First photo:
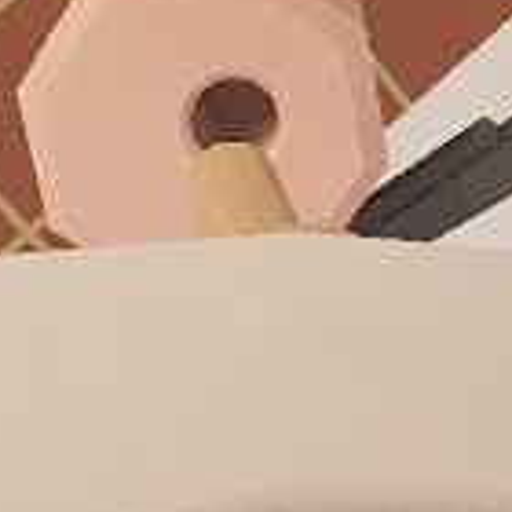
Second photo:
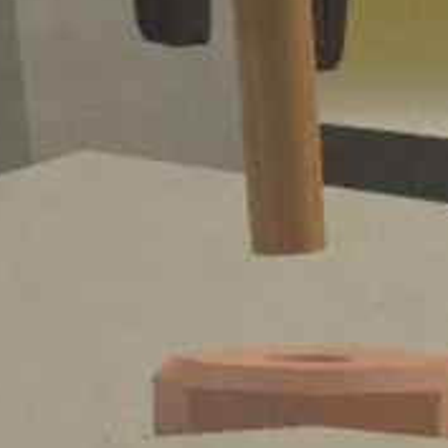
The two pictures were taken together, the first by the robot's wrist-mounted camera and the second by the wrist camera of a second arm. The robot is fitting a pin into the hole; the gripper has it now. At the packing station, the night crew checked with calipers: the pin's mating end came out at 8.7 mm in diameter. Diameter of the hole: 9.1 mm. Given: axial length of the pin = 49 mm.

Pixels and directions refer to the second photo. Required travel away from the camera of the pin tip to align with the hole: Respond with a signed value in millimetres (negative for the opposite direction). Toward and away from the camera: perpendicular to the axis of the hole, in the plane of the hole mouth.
-1.5
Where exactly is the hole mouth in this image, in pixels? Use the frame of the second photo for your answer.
(307, 358)
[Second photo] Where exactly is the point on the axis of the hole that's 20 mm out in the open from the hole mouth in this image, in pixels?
(310, 185)
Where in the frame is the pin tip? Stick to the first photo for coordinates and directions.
(231, 185)
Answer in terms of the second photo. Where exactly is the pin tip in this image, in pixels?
(289, 250)
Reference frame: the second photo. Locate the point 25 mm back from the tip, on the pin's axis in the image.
(273, 28)
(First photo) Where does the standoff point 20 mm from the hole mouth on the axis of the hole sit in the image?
(227, 180)
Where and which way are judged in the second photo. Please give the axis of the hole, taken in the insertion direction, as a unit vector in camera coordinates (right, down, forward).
[-0.01, 0.99, 0.13]
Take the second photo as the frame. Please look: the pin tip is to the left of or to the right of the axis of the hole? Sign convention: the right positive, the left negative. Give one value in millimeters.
-2.4
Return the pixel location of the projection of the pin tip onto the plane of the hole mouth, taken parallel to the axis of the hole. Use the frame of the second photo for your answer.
(287, 356)
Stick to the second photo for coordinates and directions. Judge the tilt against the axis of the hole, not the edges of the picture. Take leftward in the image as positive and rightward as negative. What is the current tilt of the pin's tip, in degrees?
-5°
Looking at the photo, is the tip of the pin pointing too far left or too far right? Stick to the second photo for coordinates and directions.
It's pointing too far right.
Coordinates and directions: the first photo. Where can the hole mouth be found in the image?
(234, 124)
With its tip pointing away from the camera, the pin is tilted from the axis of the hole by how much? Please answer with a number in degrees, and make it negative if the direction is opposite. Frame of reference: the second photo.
+7
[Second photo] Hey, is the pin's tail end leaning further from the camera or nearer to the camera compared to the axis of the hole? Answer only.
Nearer
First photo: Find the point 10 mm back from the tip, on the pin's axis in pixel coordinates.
(243, 217)
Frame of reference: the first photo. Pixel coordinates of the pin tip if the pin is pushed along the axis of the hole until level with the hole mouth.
(235, 150)
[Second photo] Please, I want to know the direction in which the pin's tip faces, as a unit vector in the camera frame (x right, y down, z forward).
[0.07, 0.97, 0.25]
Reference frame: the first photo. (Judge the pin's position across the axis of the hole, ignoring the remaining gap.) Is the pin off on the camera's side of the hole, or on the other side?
the other side
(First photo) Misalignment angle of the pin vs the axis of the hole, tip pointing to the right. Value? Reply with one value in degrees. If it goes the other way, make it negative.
-8
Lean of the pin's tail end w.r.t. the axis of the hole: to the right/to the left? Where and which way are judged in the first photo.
Right
